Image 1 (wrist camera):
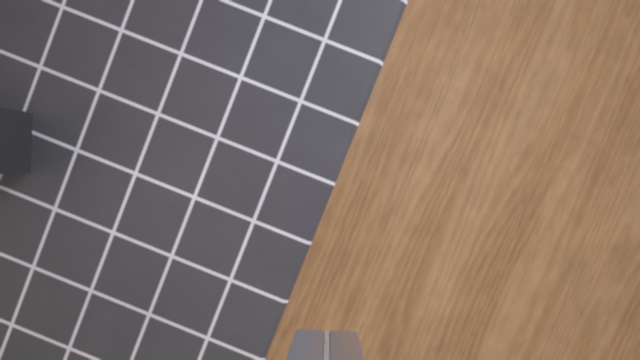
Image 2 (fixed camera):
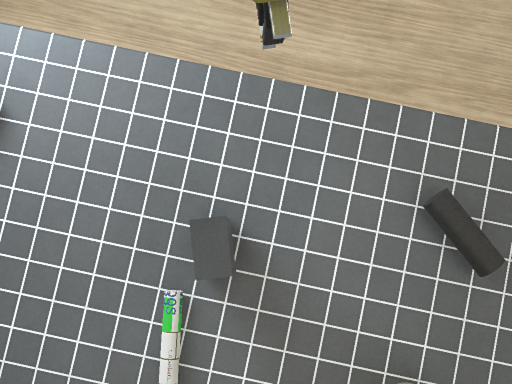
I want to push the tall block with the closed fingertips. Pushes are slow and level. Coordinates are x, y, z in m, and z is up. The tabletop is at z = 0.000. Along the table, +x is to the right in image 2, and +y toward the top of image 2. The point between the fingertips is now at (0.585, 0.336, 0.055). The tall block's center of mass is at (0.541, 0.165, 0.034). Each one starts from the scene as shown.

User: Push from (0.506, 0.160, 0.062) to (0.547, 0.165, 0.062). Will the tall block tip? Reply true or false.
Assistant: true

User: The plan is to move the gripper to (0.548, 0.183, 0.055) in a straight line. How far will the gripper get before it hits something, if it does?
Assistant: About 0.140 m
